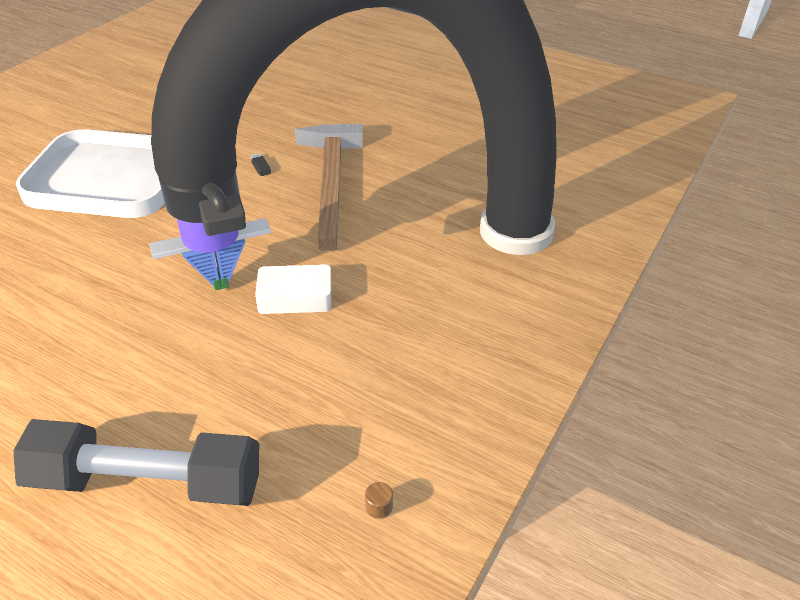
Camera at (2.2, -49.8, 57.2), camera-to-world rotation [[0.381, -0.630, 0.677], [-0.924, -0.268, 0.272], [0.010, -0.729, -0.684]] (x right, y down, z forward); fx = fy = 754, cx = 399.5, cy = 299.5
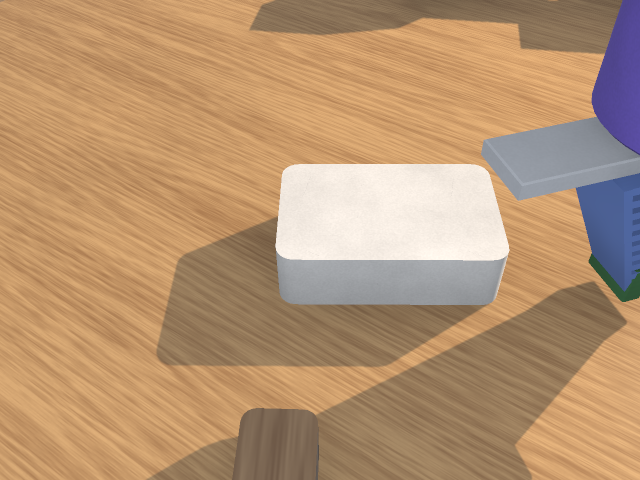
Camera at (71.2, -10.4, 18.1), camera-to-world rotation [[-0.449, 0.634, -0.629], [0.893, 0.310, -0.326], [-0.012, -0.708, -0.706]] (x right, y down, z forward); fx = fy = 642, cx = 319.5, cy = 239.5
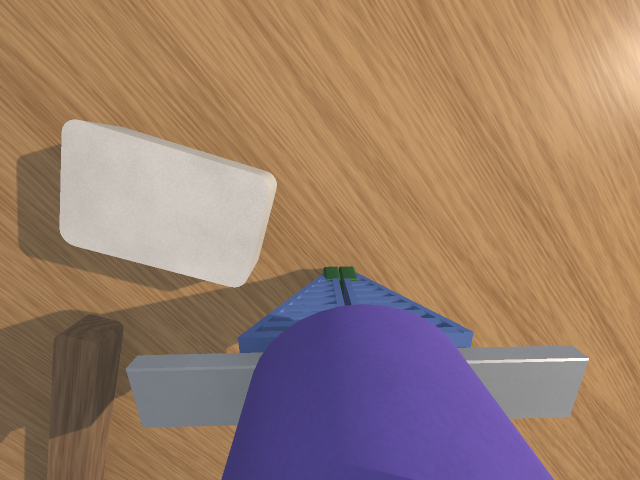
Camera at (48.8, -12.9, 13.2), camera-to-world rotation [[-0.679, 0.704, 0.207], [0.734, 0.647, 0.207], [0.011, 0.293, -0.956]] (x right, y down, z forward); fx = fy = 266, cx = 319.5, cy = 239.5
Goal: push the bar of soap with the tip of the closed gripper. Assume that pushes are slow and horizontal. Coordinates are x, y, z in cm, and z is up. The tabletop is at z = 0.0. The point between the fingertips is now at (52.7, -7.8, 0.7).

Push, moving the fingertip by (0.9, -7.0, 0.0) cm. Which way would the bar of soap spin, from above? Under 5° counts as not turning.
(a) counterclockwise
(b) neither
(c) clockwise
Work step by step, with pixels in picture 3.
The push goes from (338, 284) to (220, 207).
In picture 3, it goes mostly left.
The center of mass is at (176, 206). Projected to the push's height, it's at (181, 204).
The push's line passes above the center of mass.
Pushing left, above the center of mass, turns it counterclockwise.
Answer: a

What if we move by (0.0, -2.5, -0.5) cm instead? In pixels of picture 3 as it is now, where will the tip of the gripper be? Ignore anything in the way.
(303, 251)

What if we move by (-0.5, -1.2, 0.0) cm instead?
(327, 263)
